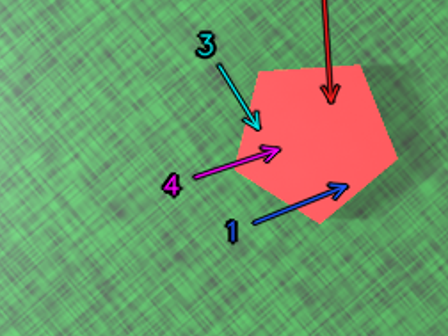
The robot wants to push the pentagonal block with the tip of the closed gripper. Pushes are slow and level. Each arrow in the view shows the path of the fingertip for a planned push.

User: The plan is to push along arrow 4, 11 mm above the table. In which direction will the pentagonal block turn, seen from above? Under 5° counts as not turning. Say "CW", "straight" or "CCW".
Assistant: straight
